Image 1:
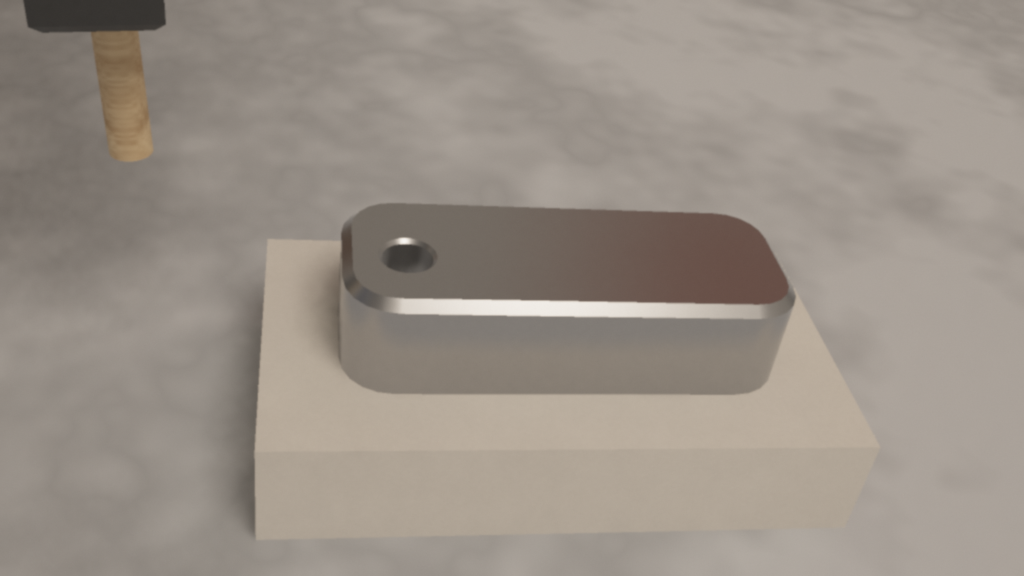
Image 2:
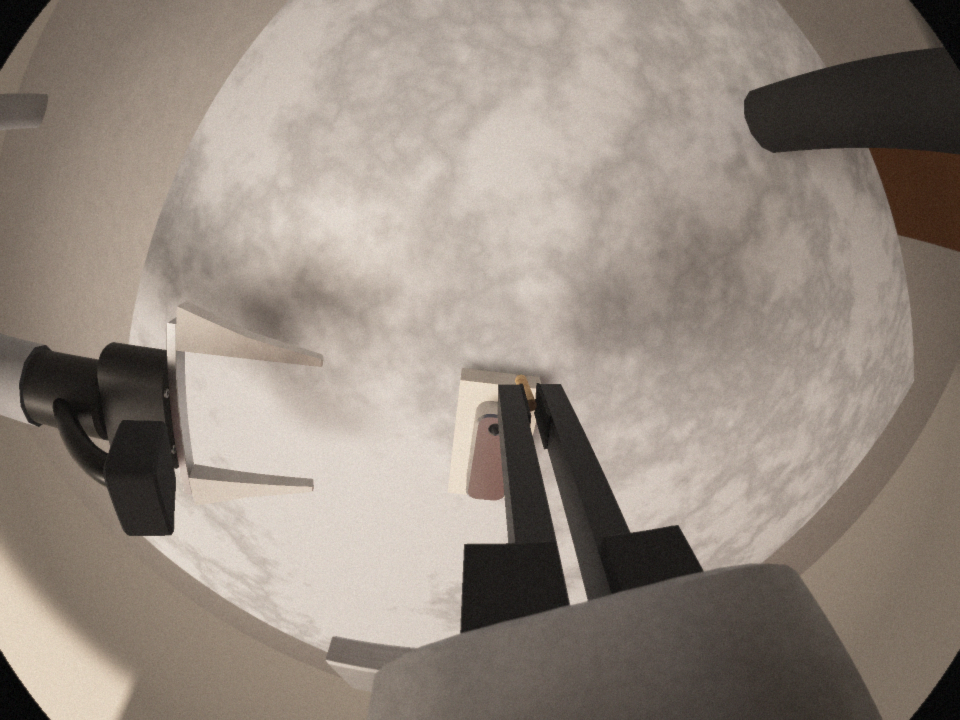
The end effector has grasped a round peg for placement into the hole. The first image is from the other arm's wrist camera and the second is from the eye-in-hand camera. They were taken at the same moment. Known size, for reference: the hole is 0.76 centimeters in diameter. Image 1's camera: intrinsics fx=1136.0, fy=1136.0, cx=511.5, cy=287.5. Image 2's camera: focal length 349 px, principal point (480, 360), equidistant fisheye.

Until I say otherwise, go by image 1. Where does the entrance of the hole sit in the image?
(407, 255)

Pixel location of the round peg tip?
(131, 151)

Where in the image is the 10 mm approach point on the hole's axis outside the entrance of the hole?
(412, 197)

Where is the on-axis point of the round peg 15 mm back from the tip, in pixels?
(117, 50)

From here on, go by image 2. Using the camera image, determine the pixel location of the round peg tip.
(520, 380)

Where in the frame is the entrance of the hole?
(495, 429)

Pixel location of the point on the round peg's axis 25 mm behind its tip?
(528, 402)

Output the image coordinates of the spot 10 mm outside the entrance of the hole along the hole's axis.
(496, 439)

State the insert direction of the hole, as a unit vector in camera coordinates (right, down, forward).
[0.00, -0.38, 0.92]

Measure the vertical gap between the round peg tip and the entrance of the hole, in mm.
11.9 mm

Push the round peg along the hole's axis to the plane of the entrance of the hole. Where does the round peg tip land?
(518, 370)

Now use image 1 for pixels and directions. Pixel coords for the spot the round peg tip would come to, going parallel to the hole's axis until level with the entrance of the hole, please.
(137, 222)

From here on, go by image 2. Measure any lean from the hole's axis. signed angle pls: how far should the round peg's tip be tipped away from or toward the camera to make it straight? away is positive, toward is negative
-2.4°

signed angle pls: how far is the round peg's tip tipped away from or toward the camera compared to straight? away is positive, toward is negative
+2.4°

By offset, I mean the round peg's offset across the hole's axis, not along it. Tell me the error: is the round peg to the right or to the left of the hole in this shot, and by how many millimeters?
To the right, 17.1 millimeters

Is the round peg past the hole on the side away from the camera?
No
